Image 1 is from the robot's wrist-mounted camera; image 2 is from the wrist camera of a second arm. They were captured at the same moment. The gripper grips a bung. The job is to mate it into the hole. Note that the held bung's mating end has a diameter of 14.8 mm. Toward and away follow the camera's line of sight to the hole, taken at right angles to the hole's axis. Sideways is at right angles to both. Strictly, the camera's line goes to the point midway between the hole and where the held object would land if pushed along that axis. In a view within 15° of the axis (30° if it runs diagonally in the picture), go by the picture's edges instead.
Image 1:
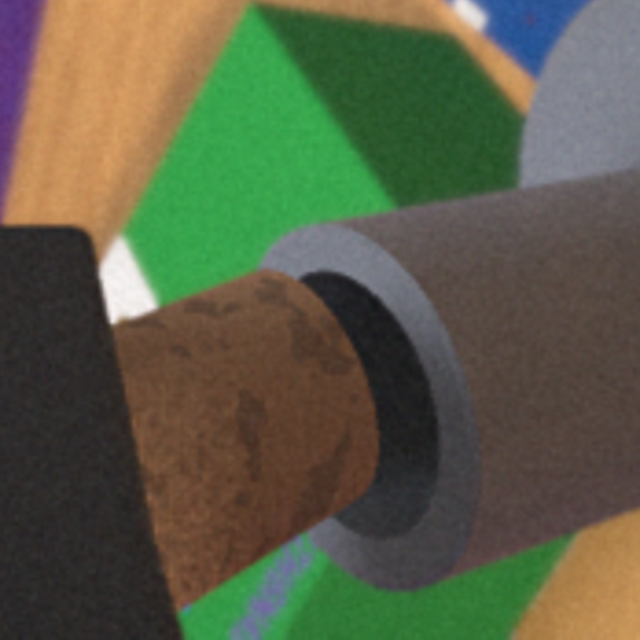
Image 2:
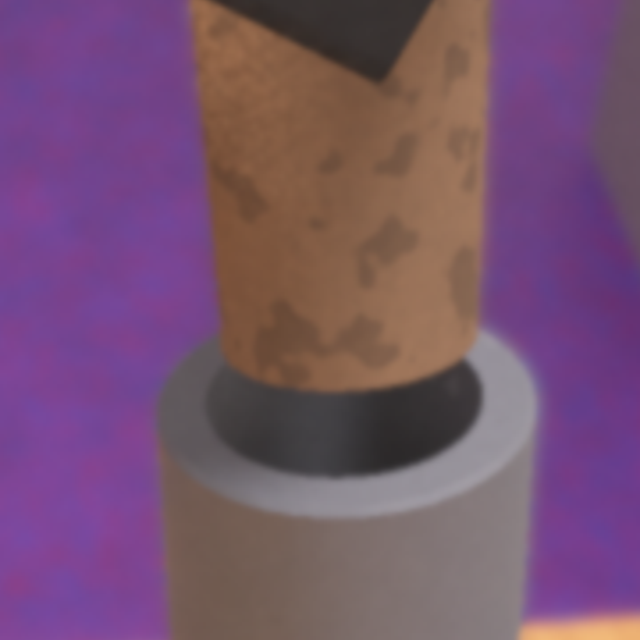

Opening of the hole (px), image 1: (348, 400)
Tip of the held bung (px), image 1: (298, 383)
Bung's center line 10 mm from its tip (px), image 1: (187, 438)
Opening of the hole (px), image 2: (343, 397)
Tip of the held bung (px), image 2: (348, 336)
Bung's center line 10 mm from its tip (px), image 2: (343, 153)
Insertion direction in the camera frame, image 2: [0.12, 0.72, 0.68]
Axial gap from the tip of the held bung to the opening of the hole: 5.2 mm
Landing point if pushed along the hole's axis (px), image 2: (348, 417)
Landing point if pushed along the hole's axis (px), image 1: (351, 370)

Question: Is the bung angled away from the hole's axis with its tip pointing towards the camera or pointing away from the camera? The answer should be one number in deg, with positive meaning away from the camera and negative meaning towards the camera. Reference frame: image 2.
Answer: -10

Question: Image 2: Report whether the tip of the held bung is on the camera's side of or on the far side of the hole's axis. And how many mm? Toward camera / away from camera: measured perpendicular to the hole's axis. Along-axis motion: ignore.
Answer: 1.9 mm to the camera's side

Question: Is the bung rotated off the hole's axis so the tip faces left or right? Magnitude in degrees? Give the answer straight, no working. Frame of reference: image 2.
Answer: 2° right
